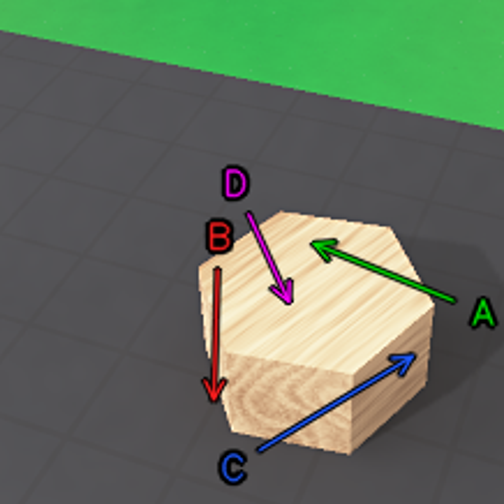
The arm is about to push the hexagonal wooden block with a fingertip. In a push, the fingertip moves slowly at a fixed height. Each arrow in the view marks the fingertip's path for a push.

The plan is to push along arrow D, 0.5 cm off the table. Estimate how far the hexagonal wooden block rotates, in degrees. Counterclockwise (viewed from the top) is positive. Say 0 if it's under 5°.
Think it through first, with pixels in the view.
The push goes from [248, 213] to [288, 301].
In the view, it goes mostly down.
The center of mass is at [313, 326]. Projected to the push's height, it's at [313, 355].
The push's line passes through the center of mass.
Pushing down, through the center of mass, slides it with almost no turn.
Answer: 0
